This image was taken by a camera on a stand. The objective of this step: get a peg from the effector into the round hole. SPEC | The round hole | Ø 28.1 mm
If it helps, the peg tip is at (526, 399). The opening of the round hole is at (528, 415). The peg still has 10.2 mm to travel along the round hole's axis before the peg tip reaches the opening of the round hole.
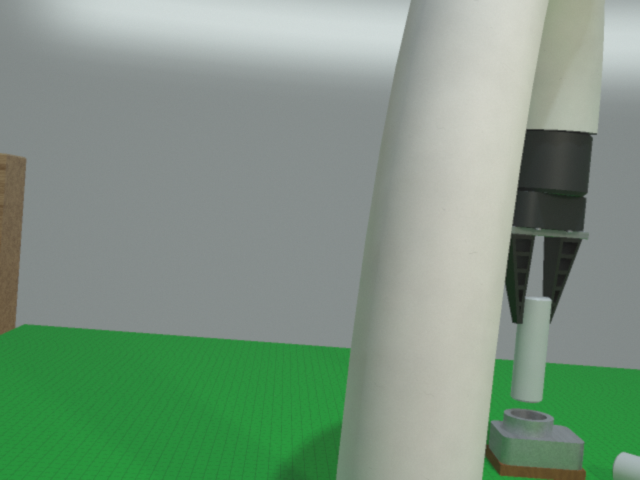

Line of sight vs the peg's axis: 78 degrees
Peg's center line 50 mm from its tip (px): (531, 337)
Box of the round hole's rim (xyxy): [510, 410, 547, 420]
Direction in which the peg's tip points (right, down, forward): [-0.08, 1.00, 0.04]
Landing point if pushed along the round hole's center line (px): (524, 411)
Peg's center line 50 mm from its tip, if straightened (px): (531, 337)

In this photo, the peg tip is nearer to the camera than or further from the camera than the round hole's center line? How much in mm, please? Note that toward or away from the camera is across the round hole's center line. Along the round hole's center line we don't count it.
Unclear from this view: probably between 4.0 mm further and 19.0 mm further. A closer look or another angle would help.

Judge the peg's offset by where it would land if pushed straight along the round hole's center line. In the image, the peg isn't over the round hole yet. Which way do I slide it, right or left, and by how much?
Right, 3.1 mm

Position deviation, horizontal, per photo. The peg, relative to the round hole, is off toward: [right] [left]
Left
